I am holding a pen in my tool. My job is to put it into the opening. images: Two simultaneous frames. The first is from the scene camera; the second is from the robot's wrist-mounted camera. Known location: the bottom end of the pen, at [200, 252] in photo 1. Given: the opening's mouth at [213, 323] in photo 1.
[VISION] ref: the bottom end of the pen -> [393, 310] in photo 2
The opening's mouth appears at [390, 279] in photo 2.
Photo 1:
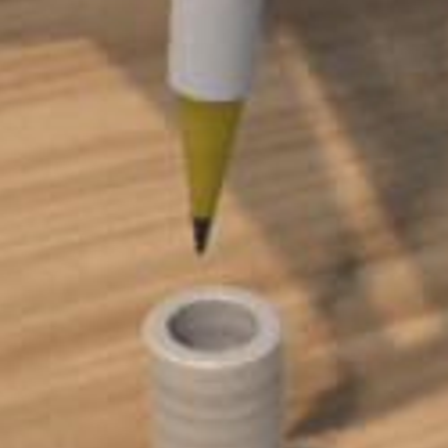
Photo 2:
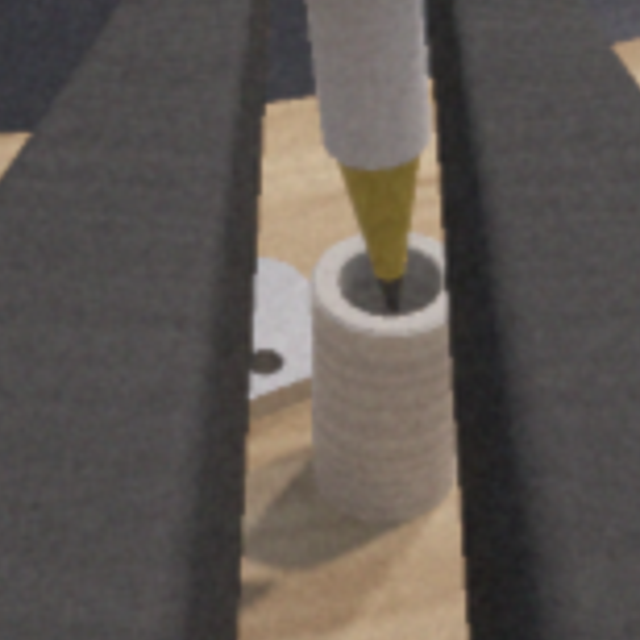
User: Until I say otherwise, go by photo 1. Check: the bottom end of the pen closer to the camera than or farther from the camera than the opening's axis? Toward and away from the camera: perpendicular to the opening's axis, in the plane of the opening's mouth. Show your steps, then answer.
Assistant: Photo 1: bottom at [200, 252], opening at [213, 323]
Photo 2: bottom at [393, 310], opening at [390, 279]
Let g be the gap along the axis, d the offset away from photo 1's camera, and s the offset to the right in photo 1
s ≈ -1.2 mm
In photo 1 it looks 7.4 mm out along the axis: 0.82 g + 0.58 d = 7.4
In photo 2 it looks -2.7 mm out along the axis: 0.71 g - 0.7 d + 0.08 s = -2.7
Solving: g = 3.7 mm, d = 7.5 mm
So: Farther
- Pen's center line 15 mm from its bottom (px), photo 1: [208, 125]
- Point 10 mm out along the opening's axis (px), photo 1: [211, 240]
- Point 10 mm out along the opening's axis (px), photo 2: [391, 199]
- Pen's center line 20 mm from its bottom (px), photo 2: [376, 135]
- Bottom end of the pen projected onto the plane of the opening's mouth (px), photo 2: [392, 338]
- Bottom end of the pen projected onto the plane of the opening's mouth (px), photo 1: [201, 281]
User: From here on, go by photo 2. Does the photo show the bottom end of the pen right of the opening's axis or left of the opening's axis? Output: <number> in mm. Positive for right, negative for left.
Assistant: 0.4
